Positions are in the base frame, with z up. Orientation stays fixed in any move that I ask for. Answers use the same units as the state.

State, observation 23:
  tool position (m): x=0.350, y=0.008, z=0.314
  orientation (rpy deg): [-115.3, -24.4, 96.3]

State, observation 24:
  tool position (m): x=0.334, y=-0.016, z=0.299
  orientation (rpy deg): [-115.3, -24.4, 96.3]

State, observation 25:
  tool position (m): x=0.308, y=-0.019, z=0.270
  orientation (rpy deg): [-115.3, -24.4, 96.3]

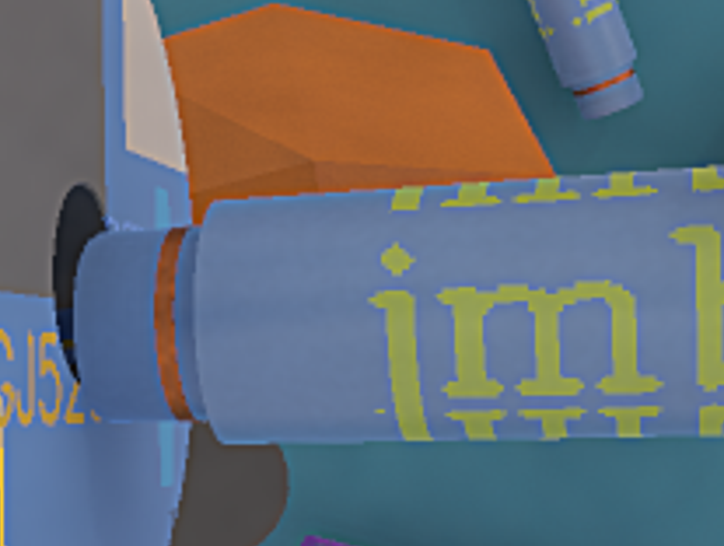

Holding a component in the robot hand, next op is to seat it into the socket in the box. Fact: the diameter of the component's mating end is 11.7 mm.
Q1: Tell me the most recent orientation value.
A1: [-115.3, -24.4, 96.3]
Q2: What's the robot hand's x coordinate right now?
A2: 0.308 m
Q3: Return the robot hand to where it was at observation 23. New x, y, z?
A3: x=0.350, y=0.008, z=0.314
